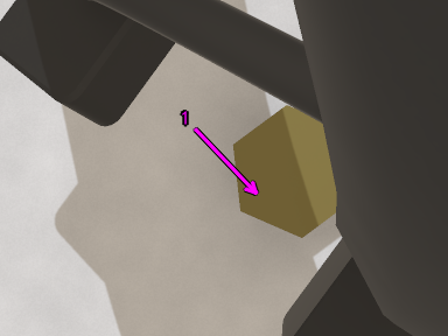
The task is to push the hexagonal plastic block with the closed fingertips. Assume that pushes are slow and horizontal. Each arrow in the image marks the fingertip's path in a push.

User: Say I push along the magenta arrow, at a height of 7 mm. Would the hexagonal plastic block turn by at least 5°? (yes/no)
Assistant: yes
